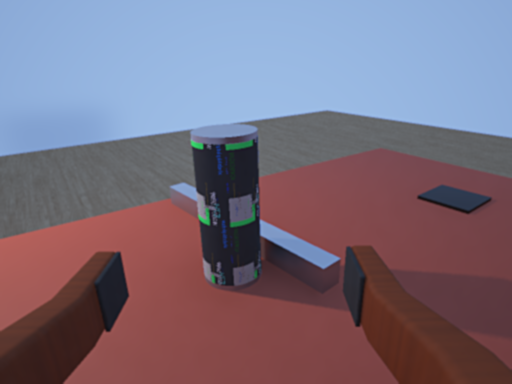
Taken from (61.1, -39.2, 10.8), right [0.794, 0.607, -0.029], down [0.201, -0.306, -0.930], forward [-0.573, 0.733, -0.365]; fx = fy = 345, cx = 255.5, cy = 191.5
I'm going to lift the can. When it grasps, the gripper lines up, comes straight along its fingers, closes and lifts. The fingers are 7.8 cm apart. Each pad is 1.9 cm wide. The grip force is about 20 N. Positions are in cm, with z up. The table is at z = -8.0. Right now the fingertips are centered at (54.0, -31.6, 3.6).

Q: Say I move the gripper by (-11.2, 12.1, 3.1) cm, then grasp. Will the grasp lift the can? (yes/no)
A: no

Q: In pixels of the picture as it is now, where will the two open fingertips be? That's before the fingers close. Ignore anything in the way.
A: (174, 115) and (275, 112)

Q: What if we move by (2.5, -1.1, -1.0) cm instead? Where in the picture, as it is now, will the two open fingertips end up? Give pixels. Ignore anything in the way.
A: (148, 348) and (406, 342)

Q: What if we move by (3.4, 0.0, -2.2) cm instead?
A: (197, 365) and (439, 361)

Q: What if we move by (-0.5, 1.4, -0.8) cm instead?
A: (151, 269) and (344, 265)
